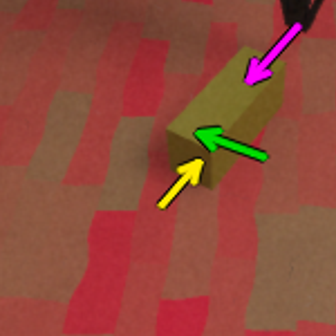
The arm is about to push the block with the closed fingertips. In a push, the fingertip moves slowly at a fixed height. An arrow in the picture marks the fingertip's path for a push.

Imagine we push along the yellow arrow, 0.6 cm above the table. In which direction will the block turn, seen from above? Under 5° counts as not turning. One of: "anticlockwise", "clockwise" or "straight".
straight
